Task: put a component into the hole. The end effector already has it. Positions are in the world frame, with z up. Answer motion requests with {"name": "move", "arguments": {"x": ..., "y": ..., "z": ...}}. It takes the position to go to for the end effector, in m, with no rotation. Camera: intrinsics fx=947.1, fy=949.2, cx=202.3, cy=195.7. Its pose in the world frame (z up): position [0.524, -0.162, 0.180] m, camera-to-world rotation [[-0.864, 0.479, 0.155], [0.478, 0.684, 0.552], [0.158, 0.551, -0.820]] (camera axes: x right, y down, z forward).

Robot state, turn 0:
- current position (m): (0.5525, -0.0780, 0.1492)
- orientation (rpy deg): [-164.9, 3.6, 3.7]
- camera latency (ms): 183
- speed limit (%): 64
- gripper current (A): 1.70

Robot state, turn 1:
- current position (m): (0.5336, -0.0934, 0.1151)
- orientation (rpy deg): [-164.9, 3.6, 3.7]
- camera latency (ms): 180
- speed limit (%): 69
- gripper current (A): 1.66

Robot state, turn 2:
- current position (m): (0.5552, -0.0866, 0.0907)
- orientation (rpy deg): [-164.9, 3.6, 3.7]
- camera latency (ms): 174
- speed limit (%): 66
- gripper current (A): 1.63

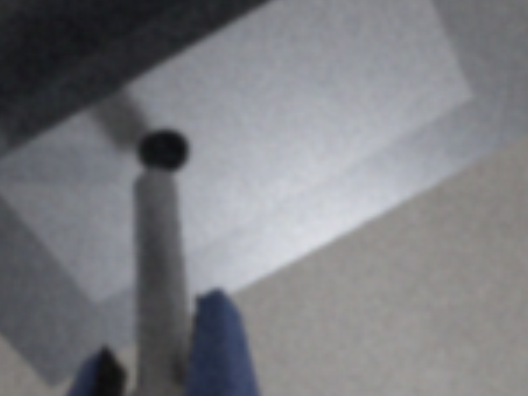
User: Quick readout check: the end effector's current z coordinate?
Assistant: 0.0907
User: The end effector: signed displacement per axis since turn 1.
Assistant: (0.0216, 0.0068, -0.0244)
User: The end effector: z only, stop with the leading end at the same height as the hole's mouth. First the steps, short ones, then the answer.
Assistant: Now at (0.5552, -0.0866, 0.0907)
Move by (0.0000, 0.0000, -0.0060)
x: 0.5552 + 0.0000 = 0.5552
y: -0.0866 + 0.0000 = -0.0866
z: 0.0907 - 0.0060 = 0.0847
=> {"name": "move", "arguments": {"x": 0.5552, "y": -0.0866, "z": 0.0847}}
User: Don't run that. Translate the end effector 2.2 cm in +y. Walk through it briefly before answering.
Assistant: Now at (0.5552, -0.0866, 0.0907)
Move by (0.0000, 0.0220, 0.0000)
x: 0.5552 + 0.0000 = 0.5552
y: -0.0866 + 0.0220 = -0.0646
z: 0.0907 + 0.0000 = 0.0907
=> {"name": "move", "arguments": {"x": 0.5552, "y": -0.0646, "z": 0.0907}}
